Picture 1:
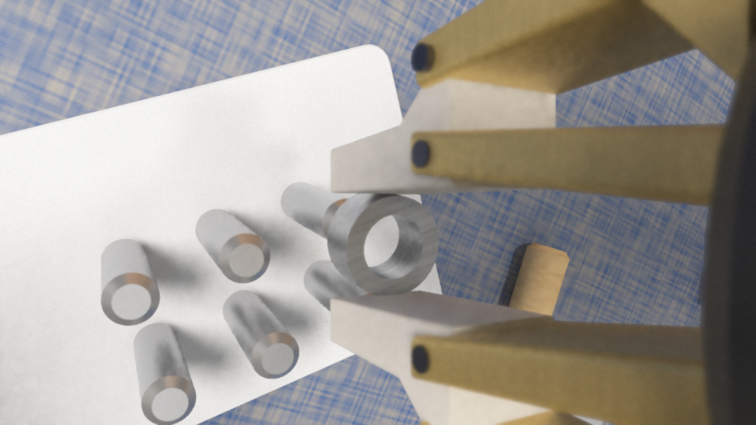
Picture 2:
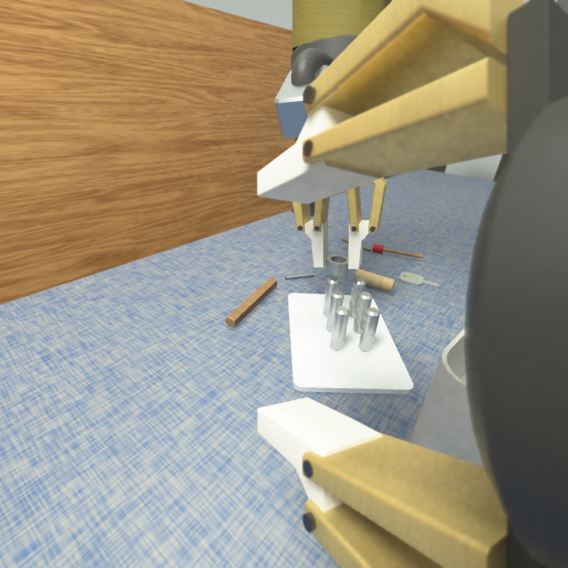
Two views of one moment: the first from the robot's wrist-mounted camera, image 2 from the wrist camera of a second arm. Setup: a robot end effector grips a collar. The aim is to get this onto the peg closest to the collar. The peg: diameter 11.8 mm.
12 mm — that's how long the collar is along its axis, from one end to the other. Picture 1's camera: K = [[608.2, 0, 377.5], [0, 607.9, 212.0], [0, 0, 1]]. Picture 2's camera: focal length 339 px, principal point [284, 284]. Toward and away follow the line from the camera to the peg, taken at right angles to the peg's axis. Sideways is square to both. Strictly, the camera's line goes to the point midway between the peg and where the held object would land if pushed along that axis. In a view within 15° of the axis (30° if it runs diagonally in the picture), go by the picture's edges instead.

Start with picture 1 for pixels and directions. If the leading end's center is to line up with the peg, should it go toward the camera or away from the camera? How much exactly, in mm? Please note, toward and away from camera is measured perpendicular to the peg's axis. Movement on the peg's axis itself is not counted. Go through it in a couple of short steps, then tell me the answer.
Picture 1: leading end at [371, 237], peg at [348, 223]
Picture 2: leading end at [336, 270], peg at [333, 278]
Let g be the gap along the axis, d the offset away from picture 1's camera, and s the offset downward in picture 1
s ≈ 0.5 mm
In picture 1 it looks 6.2 mm out along the axis: 0.4 g + 0.91 d = 6.2
In picture 2 it looks 8.2 mm out along the axis: 0.88 g + 0.4 d - 0.23 s = 8.2
Solving: g = 7.9 mm, d = 3.3 mm
Final answer: Toward, 3.3 mm
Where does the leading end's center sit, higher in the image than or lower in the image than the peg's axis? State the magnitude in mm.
Lower, 0.5 mm
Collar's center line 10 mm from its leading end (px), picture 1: [390, 245]
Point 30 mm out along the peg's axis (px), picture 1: [404, 250]
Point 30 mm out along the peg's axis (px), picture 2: [337, 249]
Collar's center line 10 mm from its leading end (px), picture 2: [338, 260]
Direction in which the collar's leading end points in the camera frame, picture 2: [-0.06, 0.87, 0.48]
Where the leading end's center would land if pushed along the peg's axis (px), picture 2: [335, 277]
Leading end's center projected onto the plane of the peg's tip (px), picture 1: [358, 231]
